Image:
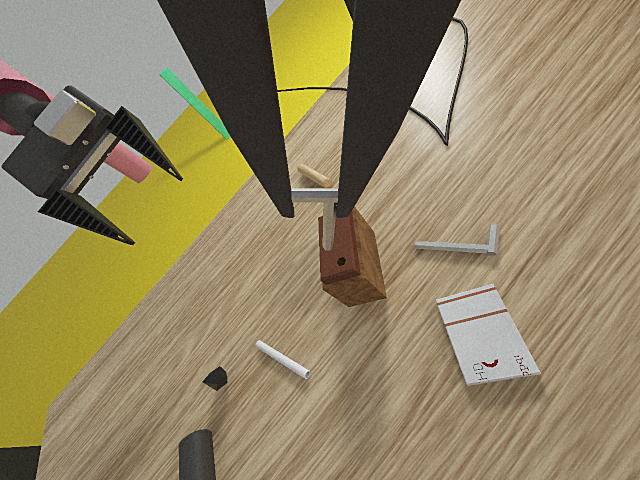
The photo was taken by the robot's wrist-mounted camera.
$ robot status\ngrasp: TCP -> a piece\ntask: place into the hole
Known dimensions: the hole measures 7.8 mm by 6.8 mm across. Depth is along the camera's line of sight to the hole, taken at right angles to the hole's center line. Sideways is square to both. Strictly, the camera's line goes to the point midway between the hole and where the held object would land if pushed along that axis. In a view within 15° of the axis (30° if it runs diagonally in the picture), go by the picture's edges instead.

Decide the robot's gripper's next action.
Tilt the piece's back end 21 degrees toward the bottom of the picture and 24 degrees further from the camera, pivoting on its tip. Twist it 3 degrees anticlockwise, as seen from its back end. Move the piece 1.3 mm toward the bottom of the picture and 0.9 mm nearer to the camera. Then guide it straight in.
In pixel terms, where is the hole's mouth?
[341, 261]
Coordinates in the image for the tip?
[327, 246]
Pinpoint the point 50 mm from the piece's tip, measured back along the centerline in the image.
[330, 201]
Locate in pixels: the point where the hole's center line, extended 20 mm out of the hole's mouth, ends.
[327, 249]
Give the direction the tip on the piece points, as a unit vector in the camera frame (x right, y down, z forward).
[0.00, 0.50, 0.86]
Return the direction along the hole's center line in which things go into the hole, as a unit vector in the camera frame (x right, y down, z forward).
[0.52, 0.48, 0.71]
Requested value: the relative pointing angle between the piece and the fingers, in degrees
0 degrees
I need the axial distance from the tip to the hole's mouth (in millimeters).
20.7 mm
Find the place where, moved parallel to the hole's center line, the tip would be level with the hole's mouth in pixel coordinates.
[341, 259]
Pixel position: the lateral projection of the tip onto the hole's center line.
[327, 248]
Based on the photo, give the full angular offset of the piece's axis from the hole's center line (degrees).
31 degrees
